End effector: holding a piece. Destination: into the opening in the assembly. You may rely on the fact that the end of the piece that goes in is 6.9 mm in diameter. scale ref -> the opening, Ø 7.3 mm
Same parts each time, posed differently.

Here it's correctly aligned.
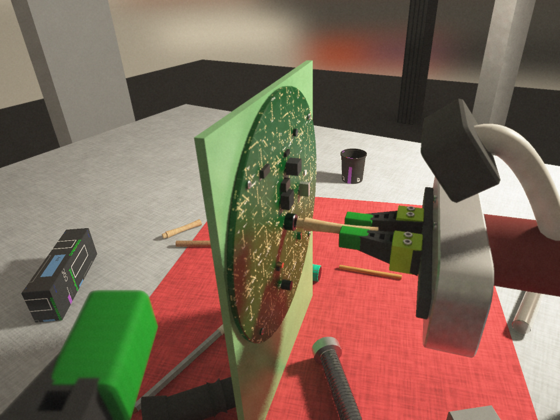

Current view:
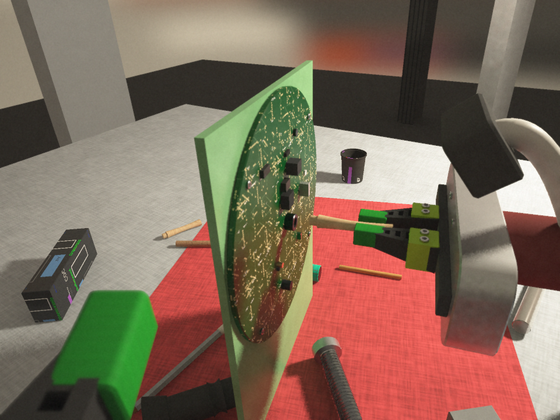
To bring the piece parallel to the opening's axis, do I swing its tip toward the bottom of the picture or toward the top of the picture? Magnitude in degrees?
0.0 deg
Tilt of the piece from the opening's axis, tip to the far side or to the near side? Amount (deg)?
0.0 deg
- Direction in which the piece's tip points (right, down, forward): [-0.95, -0.13, 0.29]
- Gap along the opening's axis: 10.8 mm

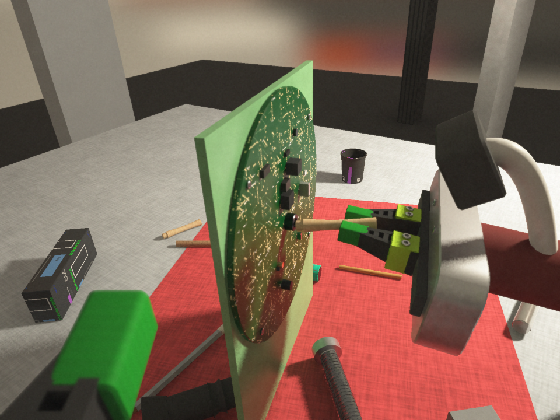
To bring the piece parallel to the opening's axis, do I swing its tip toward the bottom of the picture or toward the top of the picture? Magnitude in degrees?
Up, 9.4 deg
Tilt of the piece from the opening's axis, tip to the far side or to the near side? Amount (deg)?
Near side, 9.1 deg
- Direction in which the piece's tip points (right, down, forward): [-0.99, 0.03, 0.13]
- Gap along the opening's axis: 0.9 mm

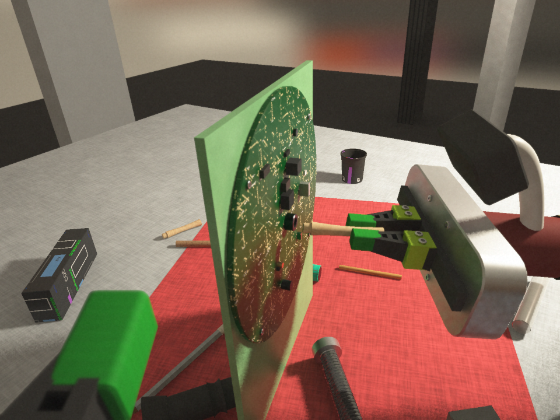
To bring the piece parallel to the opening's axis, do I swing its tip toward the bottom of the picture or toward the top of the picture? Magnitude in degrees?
Up, 3.6 deg
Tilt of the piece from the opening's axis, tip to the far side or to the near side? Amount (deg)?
Near side, 19.8 deg
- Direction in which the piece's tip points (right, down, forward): [-1.00, -0.08, -0.05]
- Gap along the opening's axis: 7.5 mm

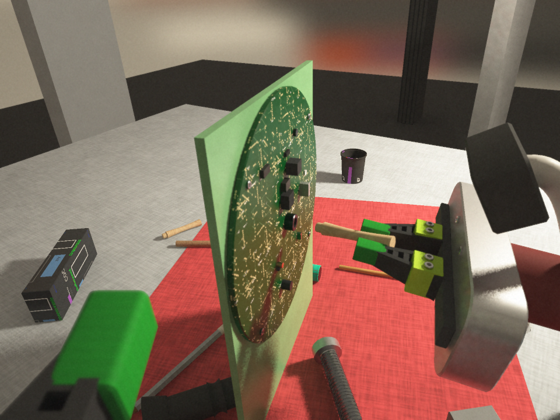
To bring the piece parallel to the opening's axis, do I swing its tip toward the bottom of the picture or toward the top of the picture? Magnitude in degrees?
Down, 3.5 deg
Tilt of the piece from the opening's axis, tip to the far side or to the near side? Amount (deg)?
Far side, 18.6 deg
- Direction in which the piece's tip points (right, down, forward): [-0.80, -0.16, 0.58]
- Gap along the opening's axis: 15.3 mm

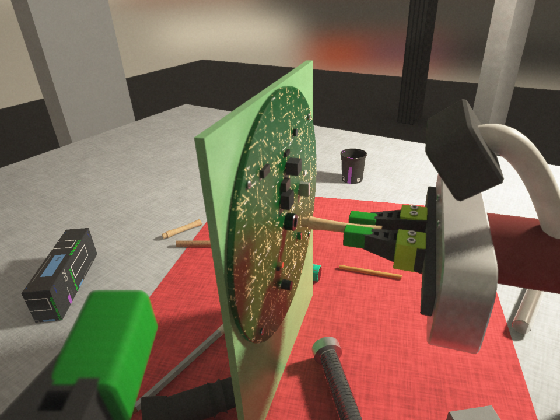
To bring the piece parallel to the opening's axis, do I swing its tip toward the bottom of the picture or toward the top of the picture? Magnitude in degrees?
0.0 deg
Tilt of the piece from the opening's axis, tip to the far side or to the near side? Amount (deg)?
0.0 deg
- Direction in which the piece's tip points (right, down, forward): [-0.95, -0.13, 0.29]
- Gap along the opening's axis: 3.9 mm

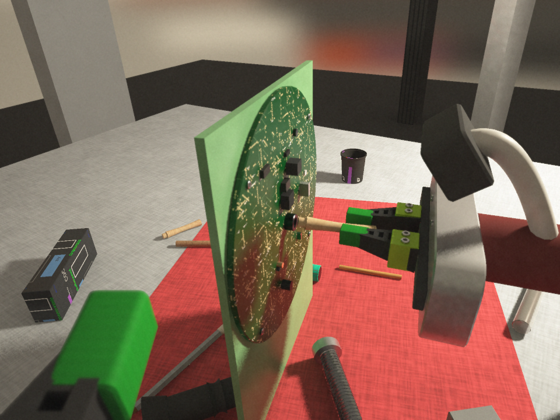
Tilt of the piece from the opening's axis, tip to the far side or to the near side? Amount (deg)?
Near side, 21.6 deg
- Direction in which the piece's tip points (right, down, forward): [-0.99, -0.14, -0.08]
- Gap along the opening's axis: 2.3 mm

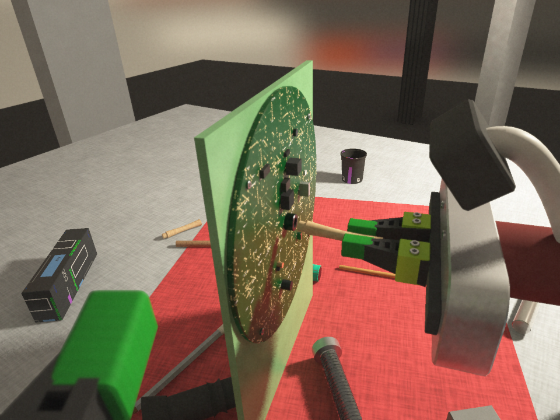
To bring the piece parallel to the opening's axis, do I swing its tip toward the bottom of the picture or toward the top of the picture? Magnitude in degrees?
Down, 4.7 deg
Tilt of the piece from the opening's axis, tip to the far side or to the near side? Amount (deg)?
Near side, 0.5 deg
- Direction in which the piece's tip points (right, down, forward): [-0.94, -0.21, 0.29]
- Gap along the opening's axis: 5.9 mm
